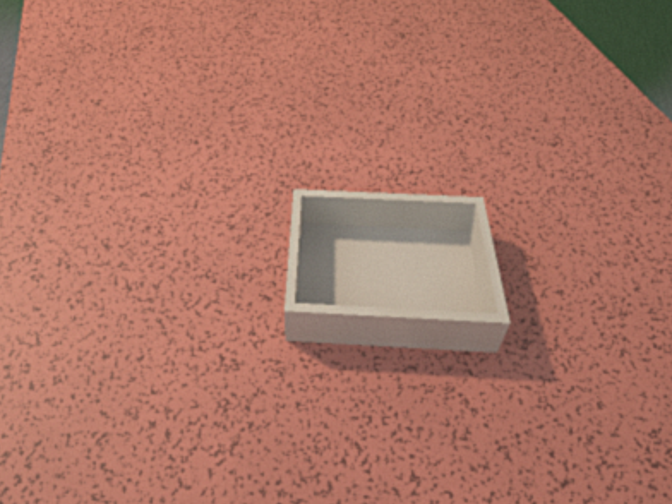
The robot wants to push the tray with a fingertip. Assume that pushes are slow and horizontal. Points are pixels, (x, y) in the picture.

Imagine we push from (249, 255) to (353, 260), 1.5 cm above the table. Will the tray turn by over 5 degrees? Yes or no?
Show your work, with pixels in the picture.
In the picture, it goes mostly right.
The center of mass is at (387, 270). Projected to the push's height, it's at (389, 262).
The push's line passes through the center of mass.
Pushing right, through the center of mass, slides it with almost no turn.
Answer: No
